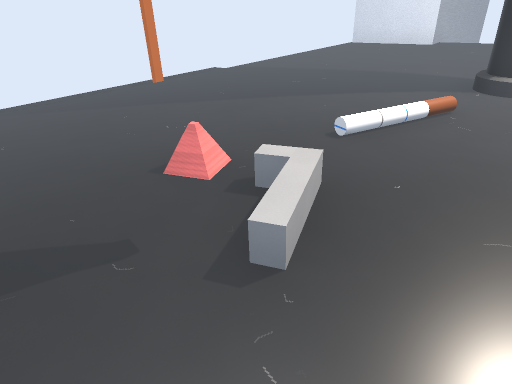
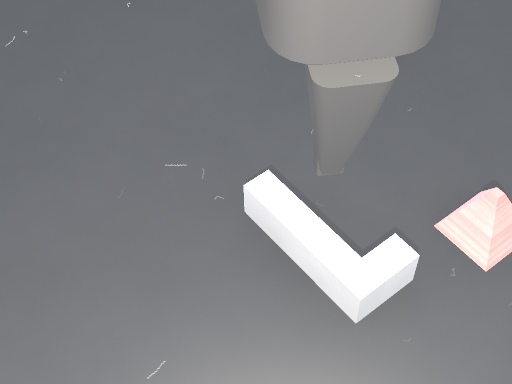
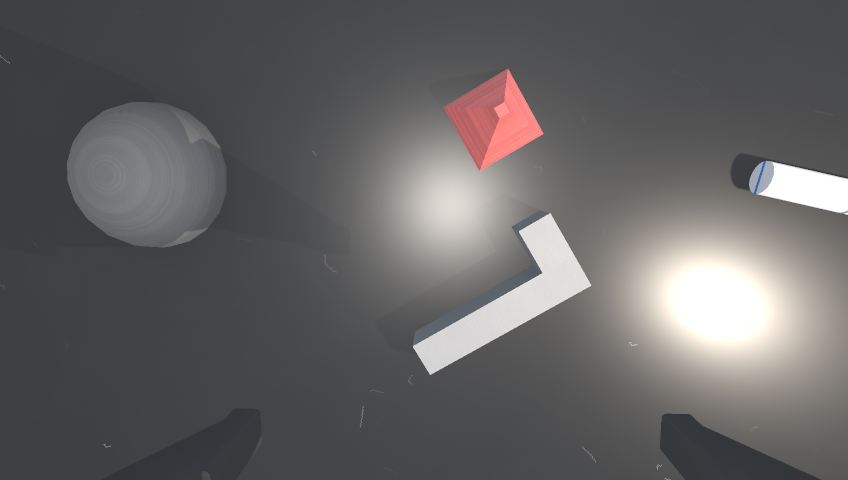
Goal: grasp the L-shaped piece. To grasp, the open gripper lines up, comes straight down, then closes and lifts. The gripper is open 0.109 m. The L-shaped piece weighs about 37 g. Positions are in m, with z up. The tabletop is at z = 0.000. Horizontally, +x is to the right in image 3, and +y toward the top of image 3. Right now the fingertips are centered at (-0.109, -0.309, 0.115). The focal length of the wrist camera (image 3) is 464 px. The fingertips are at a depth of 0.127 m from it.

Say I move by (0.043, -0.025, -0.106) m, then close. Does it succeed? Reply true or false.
false
